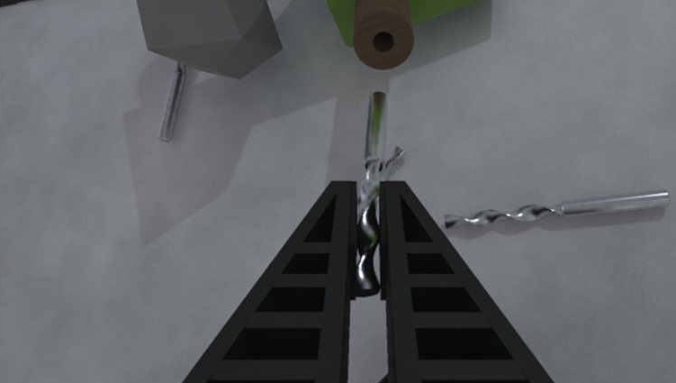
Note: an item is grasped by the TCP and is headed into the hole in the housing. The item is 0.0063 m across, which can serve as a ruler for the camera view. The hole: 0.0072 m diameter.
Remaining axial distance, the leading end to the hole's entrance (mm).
17.1 mm
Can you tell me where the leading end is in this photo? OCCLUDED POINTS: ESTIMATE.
[378, 98]
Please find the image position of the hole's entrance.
[383, 42]
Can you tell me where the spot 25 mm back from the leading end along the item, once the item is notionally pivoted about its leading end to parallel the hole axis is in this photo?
[380, 144]
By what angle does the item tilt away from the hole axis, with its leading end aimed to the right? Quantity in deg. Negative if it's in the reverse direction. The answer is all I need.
3
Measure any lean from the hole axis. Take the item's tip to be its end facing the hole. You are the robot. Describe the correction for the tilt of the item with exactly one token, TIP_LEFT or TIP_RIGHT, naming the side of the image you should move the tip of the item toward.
TIP_LEFT
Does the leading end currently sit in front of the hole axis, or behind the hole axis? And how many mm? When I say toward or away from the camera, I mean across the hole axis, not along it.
11.2 mm behind
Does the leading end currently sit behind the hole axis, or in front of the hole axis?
behind
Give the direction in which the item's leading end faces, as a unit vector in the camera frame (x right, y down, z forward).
[0.05, -0.68, 0.73]
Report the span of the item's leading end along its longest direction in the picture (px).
15
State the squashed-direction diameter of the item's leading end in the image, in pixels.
13
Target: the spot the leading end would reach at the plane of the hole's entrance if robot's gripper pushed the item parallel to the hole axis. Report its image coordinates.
[377, 73]
